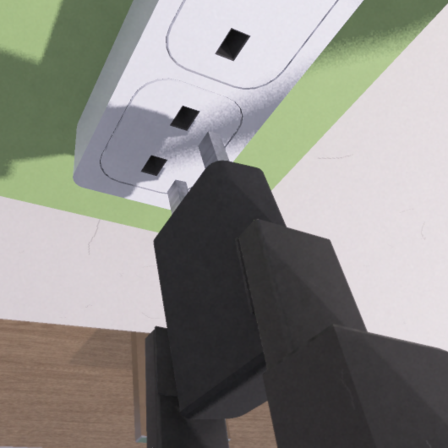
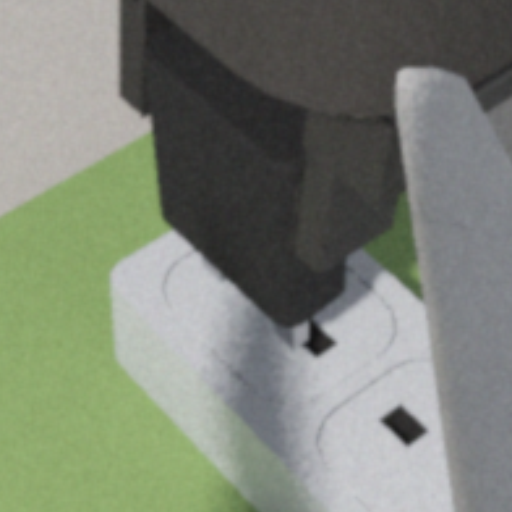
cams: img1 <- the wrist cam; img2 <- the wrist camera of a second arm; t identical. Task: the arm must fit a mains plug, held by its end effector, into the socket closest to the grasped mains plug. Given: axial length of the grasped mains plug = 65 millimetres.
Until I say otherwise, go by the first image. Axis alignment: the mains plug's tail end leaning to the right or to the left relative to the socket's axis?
right
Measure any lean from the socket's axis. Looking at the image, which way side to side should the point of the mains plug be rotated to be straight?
Right
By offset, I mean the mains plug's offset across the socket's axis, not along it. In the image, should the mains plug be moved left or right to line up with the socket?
Left
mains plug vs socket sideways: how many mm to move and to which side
6.0 mm, left
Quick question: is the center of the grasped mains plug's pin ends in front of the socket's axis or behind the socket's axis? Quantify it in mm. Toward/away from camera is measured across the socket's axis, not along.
4.0 mm behind
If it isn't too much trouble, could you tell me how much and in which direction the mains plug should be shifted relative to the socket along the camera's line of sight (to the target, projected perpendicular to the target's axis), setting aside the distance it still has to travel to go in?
4.0 mm toward the camera
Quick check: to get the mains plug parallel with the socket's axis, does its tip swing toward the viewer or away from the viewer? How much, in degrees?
2° away
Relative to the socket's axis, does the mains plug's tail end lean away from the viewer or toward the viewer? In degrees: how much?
2° away
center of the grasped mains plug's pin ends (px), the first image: (191, 163)
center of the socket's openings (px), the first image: (168, 143)
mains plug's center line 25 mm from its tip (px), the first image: (209, 229)
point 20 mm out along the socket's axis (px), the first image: (175, 189)
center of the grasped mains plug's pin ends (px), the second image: (254, 303)
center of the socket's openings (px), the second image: (279, 305)
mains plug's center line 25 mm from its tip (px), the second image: (251, 227)
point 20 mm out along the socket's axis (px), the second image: (283, 243)
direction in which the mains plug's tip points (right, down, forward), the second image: [0.00, 0.61, 0.79]
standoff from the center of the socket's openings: 6.8 mm
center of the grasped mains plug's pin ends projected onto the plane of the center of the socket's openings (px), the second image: (253, 323)
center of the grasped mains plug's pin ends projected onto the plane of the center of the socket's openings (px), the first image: (188, 148)
